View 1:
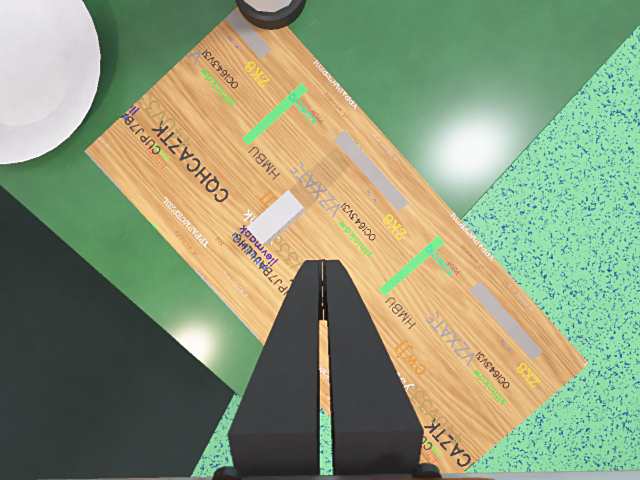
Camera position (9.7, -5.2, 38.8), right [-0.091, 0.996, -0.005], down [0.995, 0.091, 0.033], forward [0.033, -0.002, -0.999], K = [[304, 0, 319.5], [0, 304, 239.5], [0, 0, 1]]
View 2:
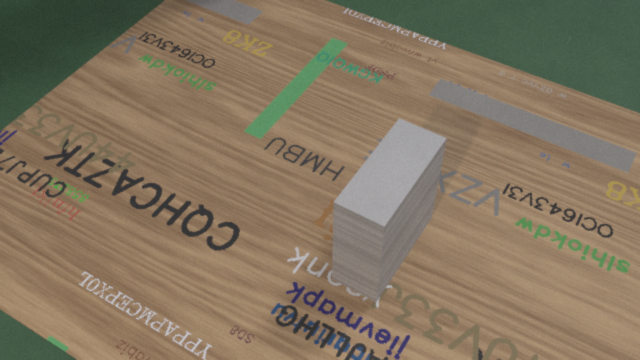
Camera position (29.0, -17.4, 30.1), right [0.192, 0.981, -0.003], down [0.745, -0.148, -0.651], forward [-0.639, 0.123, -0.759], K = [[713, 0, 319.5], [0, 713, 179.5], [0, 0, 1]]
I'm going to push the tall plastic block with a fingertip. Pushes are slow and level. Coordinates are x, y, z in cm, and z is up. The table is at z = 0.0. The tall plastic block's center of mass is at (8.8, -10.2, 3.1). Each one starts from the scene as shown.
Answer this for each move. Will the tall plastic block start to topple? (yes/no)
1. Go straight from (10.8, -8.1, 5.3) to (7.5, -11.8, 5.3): yes
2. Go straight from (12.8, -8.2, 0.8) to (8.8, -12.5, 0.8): no
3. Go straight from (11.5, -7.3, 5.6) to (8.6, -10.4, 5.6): yes
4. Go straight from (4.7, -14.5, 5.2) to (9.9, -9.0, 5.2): yes
